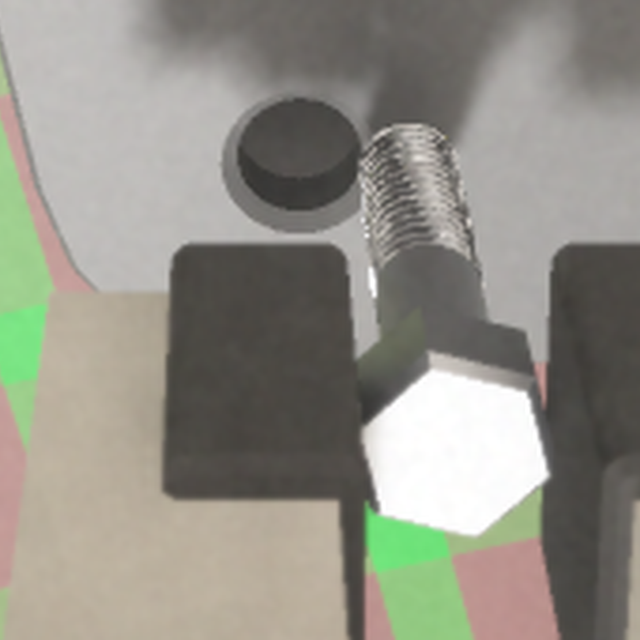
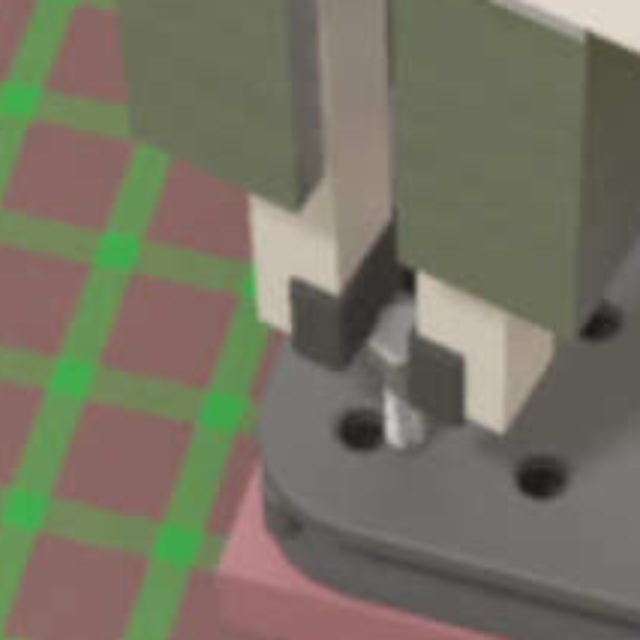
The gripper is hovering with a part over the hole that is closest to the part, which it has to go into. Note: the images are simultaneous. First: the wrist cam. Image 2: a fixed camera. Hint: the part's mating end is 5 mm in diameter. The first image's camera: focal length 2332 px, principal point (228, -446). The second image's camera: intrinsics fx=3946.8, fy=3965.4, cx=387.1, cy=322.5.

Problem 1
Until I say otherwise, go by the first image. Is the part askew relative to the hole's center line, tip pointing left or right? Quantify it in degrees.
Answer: 0°
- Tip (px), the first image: (407, 164)
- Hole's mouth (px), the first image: (300, 163)
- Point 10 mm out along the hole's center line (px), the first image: (306, 275)
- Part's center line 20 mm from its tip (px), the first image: (448, 416)
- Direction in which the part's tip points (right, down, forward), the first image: [-0.01, -0.26, 0.97]
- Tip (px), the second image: (405, 431)
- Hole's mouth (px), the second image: (363, 426)
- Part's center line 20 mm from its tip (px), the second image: (404, 341)
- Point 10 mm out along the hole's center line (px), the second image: (362, 381)
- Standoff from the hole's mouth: 2 mm
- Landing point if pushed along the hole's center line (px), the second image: (405, 438)
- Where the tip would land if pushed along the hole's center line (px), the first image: (405, 147)
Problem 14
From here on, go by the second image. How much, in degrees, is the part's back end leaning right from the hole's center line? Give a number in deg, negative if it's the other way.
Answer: 0
